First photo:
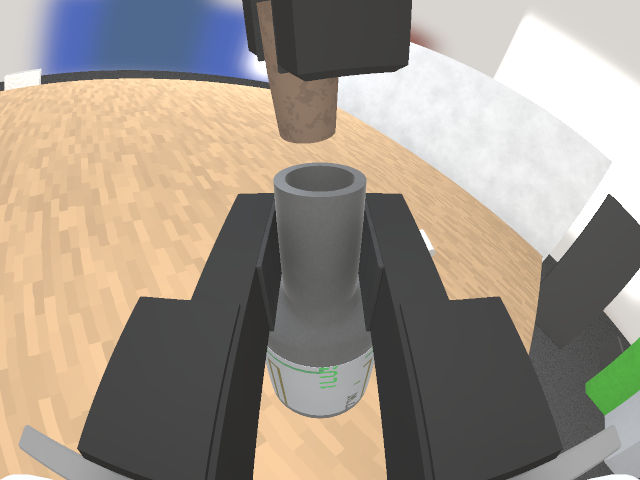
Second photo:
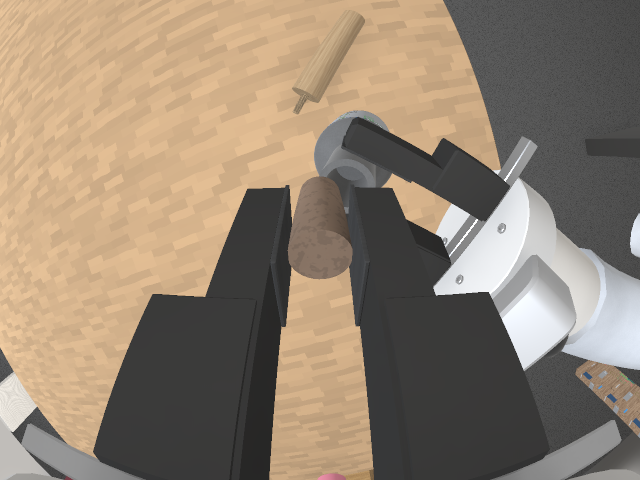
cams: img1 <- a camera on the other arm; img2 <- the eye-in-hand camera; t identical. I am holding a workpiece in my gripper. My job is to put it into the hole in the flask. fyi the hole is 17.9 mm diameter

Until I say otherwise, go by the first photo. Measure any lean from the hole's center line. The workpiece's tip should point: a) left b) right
a
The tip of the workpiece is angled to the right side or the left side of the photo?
It is angled to the right side.
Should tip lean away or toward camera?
toward
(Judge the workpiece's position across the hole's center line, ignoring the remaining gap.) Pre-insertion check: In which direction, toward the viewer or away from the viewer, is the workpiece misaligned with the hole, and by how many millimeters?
Away from the viewer, 8.3 mm
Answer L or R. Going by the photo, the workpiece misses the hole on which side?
L
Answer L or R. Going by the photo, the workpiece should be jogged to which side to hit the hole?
R
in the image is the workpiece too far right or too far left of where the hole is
too far left
